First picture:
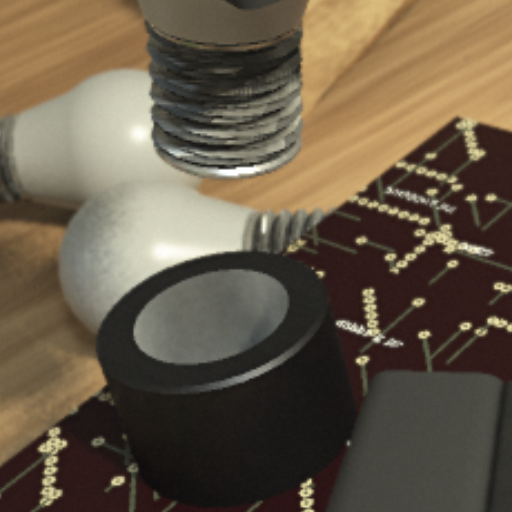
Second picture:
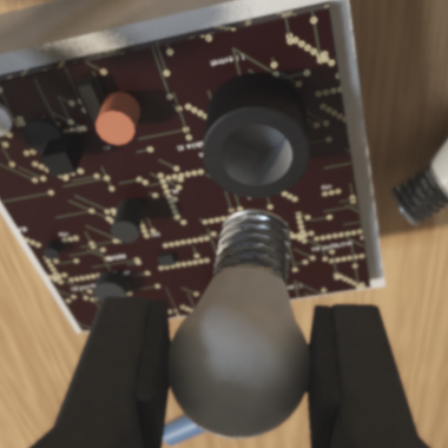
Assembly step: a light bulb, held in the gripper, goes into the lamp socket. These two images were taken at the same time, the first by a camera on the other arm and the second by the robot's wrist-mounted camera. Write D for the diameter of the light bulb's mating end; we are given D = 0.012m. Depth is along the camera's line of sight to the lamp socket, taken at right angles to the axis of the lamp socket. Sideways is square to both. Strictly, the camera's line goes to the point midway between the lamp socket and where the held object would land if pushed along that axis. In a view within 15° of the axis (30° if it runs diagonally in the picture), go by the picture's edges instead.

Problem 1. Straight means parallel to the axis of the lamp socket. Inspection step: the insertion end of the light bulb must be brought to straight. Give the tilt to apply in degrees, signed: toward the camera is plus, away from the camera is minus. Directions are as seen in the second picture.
-11°

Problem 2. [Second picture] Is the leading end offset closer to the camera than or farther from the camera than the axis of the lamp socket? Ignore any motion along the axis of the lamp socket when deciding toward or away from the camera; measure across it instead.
farther

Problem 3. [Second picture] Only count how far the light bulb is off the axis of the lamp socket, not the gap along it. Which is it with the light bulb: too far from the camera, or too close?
Too far from the camera, 5.6 mm.

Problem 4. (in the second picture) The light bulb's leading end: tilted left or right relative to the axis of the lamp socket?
right
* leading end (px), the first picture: x=228, y=145
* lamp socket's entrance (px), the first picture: x=211, y=315
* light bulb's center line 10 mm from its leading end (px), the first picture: x=225, y=33
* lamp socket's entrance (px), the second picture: x=255, y=156
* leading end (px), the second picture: x=256, y=230
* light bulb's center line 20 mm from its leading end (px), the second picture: x=243, y=334
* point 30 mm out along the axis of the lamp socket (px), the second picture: x=254, y=272
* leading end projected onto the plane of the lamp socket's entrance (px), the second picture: x=256, y=182
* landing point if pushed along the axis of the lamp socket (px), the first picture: x=267, y=282
